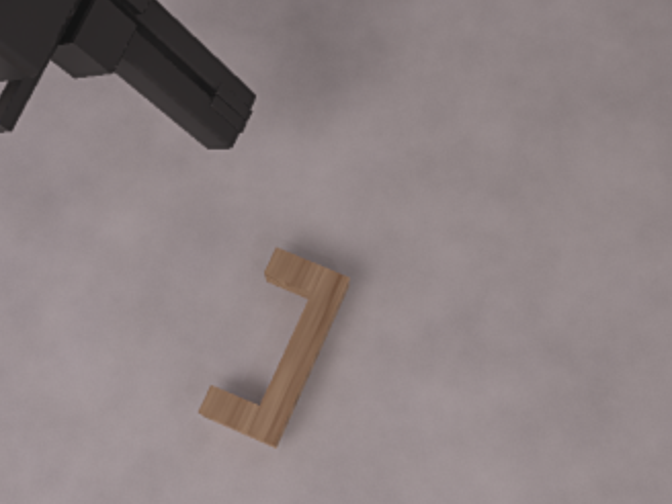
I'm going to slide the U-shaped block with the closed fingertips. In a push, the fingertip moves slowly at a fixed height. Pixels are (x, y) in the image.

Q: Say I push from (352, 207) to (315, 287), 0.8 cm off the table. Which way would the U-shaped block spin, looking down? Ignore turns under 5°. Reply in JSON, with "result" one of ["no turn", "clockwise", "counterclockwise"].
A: {"result": "no turn"}
